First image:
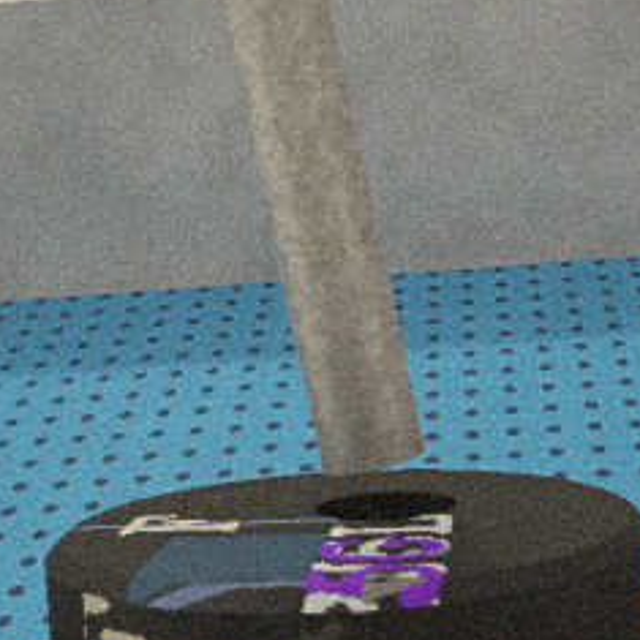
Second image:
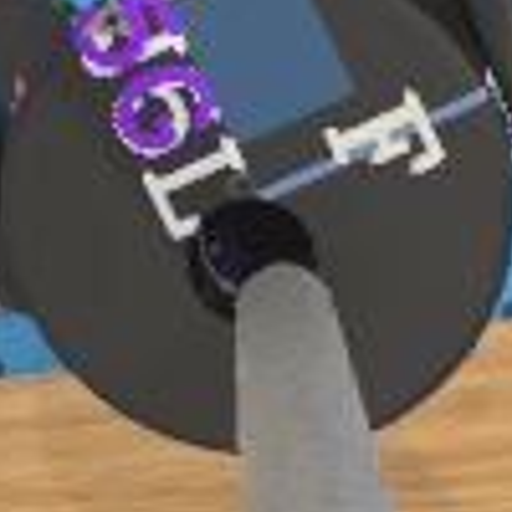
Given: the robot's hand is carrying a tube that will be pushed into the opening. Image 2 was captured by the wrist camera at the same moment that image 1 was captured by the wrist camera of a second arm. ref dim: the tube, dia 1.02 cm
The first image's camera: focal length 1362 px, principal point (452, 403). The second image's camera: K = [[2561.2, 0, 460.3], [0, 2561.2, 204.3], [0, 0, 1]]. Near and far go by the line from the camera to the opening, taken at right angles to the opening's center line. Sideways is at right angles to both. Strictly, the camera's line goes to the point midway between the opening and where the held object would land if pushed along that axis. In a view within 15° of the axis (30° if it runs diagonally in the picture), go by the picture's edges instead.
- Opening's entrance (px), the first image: (386, 505)
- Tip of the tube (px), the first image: (374, 460)
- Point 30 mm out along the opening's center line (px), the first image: (372, 183)
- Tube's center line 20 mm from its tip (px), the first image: (330, 259)
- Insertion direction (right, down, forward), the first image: [0.04, 0.99, 0.12]
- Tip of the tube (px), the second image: (283, 313)
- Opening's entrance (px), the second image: (251, 262)
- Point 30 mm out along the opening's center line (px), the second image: (213, 340)
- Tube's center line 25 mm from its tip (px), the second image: (290, 354)
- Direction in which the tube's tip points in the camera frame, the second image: [-0.09, -0.11, 0.99]
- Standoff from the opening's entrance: 3.5 mm
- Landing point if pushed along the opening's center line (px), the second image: (287, 304)
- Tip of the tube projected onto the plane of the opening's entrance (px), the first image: (376, 495)
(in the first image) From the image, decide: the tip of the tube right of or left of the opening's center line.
Left
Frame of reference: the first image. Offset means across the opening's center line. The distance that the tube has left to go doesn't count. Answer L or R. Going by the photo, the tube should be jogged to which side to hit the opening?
R
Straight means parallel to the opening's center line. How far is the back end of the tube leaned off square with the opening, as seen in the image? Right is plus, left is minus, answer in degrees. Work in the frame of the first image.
-9.6°
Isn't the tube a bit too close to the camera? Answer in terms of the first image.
No
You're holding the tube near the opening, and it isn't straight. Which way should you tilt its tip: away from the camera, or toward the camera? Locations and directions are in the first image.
toward
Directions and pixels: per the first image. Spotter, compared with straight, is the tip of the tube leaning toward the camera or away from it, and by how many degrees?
Away from the camera, 1.7°
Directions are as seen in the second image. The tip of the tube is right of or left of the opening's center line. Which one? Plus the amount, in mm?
5.2 mm right
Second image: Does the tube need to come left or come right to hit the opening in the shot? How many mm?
Left, 5.2 mm
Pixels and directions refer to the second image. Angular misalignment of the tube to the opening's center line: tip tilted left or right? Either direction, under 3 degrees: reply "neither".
Left
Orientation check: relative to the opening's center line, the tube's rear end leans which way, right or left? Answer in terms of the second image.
Right
